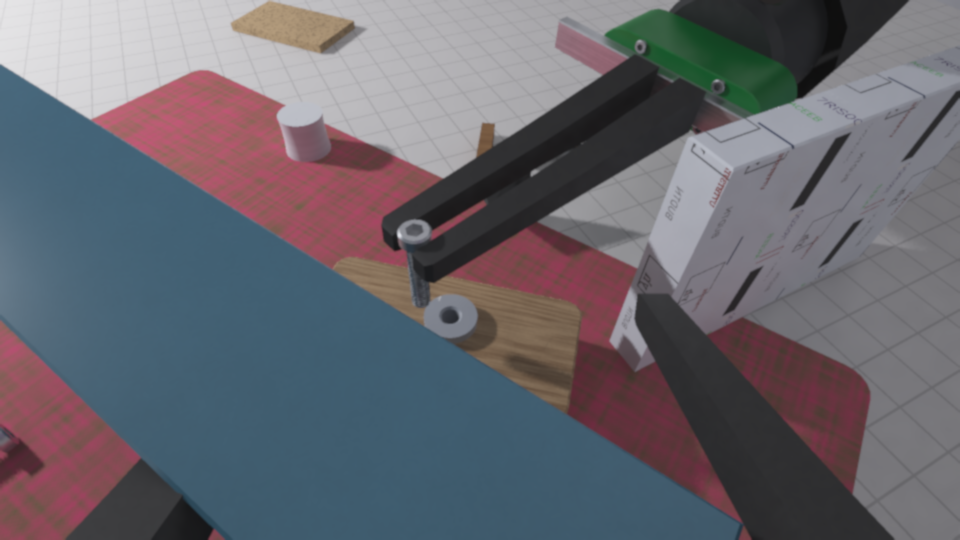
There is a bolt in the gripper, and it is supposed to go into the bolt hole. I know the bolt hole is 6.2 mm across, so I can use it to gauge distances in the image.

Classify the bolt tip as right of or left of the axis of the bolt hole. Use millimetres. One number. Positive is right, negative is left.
-9.2
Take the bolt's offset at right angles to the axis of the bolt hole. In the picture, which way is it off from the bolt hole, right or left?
left
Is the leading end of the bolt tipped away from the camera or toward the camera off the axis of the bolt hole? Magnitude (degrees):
0°
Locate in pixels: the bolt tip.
(421, 301)
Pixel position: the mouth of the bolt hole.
(450, 315)
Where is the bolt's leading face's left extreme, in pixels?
(412, 301)
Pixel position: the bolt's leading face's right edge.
(430, 300)
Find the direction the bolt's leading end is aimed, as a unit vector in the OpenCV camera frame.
[-0.03, 0.66, 0.75]
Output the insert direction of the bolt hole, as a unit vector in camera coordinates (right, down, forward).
[-0.03, 0.66, 0.75]
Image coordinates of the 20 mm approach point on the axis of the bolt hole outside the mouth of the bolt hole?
(449, 277)
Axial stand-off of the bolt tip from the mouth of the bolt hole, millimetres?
11.6 mm
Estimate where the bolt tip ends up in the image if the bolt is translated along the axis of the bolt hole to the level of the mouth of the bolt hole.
(423, 322)
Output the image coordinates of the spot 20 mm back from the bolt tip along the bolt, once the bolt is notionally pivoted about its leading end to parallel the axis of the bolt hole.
(417, 258)
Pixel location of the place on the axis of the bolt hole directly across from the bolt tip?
(450, 294)
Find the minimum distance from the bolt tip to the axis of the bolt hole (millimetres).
9.5
